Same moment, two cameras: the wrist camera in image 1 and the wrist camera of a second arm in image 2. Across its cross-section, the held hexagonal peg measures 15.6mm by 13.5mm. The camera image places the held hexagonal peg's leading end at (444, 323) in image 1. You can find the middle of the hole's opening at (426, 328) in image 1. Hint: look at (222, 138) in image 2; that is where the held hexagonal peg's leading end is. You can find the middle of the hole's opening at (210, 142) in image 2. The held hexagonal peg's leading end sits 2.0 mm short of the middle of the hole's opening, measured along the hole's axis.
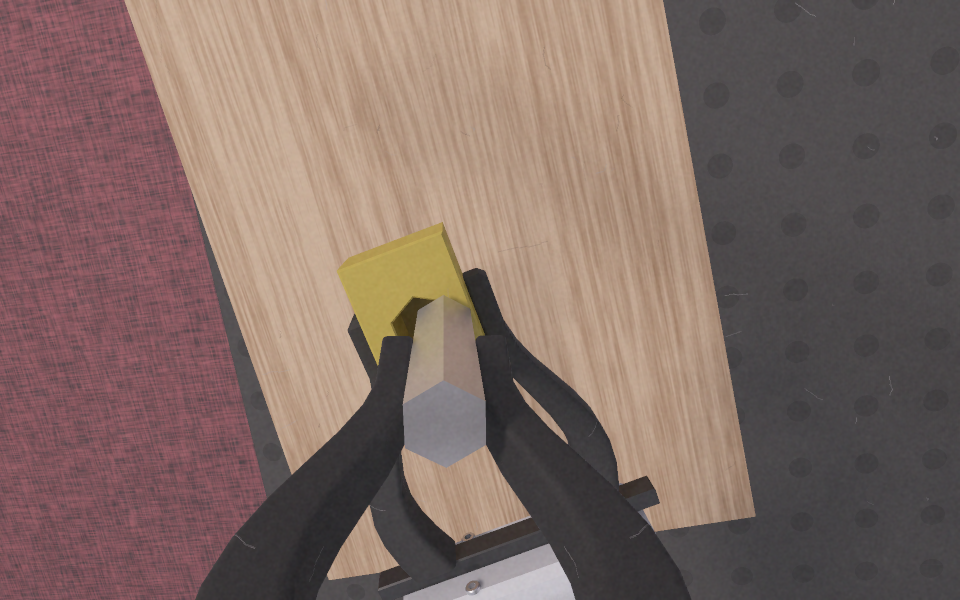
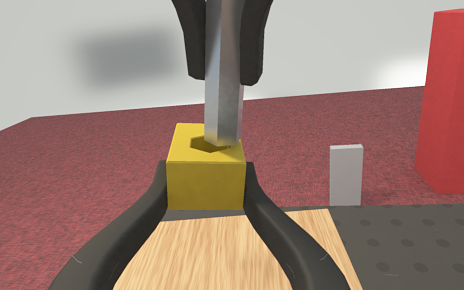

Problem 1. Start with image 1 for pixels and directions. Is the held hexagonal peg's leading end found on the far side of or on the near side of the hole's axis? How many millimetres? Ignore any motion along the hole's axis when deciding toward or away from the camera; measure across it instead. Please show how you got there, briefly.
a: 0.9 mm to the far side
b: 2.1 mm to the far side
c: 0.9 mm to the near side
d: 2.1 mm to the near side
Image 1: tip at (444, 323), hole at (426, 328)
Image 2: tip at (222, 138), hole at (210, 142)
Let g be the gap along the axis, d the offset away from image 1's camera, and s the offset to the right in image 1
s ≈ 4.8 mm
In image 1 it looks -1.7 mm out along the axis: 0.27 g + 0.96 d - 0.05 s = -1.7
In image 2 it looks 1.8 mm out along the axis: 0.91 g - 0.38 d - 0.17 s = 1.8
Solving: g = 2.0 mm, d = -2.1 mm
Answer: d
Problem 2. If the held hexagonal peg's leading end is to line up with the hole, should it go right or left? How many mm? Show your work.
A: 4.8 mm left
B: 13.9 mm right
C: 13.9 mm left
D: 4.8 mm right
Tip at (444, 323), hole at (426, 328)
Gap along the axis ≈ 2.0 mm
Pushed straight in, it lands at (444, 321)
Its miss has a component of 18.0 px right
Scale that way ≈ 3.78 px/mm
Offset = 18.0 / 3.78 = 4.8 mm
Answer: A
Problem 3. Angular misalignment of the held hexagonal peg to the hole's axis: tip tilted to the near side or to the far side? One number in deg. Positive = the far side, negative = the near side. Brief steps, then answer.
If it were straight, the held hexagonal peg would be seen about 15° from end-on
It's seen about 16° from end-on
Its back end leans 16 - 15 = 1° to the far side, so its tip points to the near side
Answer: -1
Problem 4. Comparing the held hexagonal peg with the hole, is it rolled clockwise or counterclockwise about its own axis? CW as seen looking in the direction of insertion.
Clockwise
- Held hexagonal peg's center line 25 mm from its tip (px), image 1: (444, 353)
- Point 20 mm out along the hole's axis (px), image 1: (423, 352)
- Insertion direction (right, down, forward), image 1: [-0.06, -0.23, 0.97]
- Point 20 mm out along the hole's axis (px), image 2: (211, 96)
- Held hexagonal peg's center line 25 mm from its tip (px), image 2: (225, 78)
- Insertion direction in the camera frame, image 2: [-0.05, 0.91, 0.42]
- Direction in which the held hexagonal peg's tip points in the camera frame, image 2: [-0.05, 0.91, 0.42]
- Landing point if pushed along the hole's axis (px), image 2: (222, 143)
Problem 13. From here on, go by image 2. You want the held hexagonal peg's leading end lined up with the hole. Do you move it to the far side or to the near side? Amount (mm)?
0.2 mm to the near side
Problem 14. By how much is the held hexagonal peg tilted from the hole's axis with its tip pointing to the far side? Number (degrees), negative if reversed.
0
